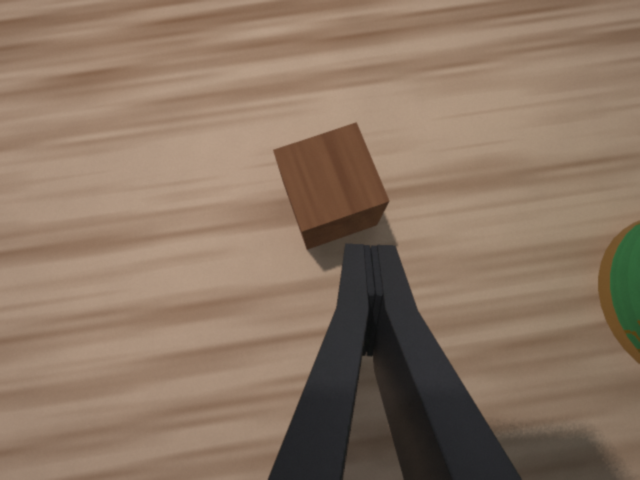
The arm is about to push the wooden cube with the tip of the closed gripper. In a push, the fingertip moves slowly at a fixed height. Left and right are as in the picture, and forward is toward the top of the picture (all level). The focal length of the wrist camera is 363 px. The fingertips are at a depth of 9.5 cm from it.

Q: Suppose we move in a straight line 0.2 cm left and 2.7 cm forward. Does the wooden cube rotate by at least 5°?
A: Yes.

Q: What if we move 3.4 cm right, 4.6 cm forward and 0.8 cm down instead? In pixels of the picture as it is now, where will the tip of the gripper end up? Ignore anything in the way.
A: (470, 131)

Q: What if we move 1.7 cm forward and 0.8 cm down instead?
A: (361, 222)

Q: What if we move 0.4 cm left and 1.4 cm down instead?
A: (348, 282)

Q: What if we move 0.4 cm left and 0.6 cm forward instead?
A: (349, 256)

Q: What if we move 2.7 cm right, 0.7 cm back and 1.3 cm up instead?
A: (495, 300)
